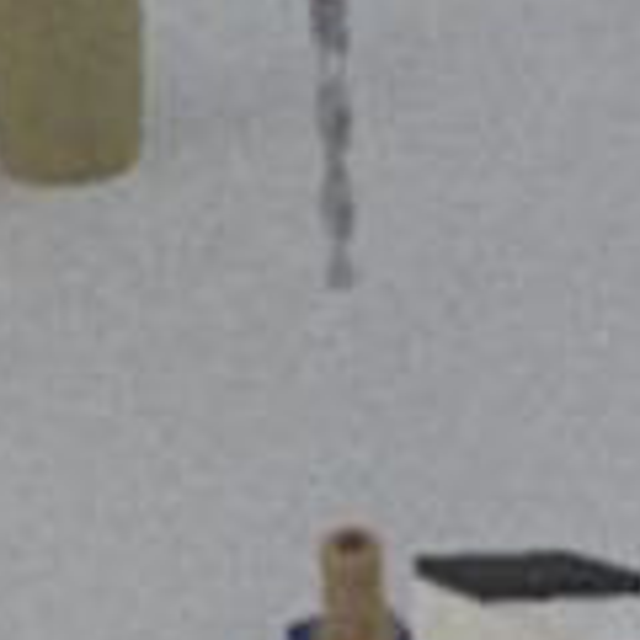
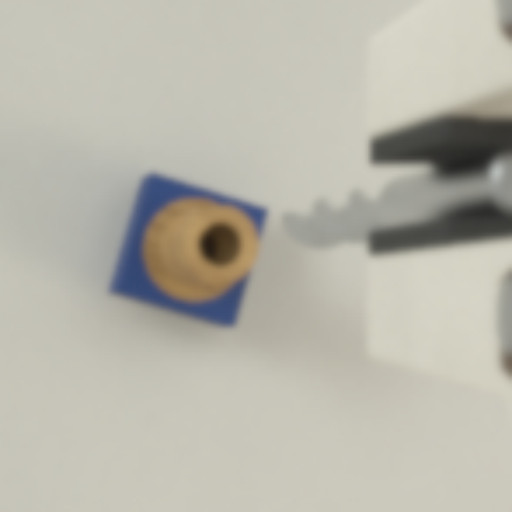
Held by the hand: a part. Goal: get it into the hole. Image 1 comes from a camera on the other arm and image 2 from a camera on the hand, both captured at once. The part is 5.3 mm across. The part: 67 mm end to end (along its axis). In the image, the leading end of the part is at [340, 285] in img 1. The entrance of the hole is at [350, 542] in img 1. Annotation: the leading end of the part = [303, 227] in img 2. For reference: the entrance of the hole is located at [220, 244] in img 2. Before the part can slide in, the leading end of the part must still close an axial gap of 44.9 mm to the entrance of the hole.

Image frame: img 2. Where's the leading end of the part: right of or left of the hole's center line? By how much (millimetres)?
0.2 mm left
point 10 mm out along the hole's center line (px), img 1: [348, 489]
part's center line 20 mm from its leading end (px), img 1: [334, 154]
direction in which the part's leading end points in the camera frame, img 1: [0.00, 0.87, 0.50]
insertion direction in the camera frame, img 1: [0.00, 0.87, 0.50]
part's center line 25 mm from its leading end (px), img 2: [367, 213]
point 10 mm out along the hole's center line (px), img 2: [236, 241]
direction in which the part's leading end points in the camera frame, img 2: [-0.31, 0.00, 0.95]
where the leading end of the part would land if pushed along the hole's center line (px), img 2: [219, 244]
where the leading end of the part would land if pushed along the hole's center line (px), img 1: [351, 542]
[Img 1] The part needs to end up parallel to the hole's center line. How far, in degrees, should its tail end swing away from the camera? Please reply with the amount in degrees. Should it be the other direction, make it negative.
0
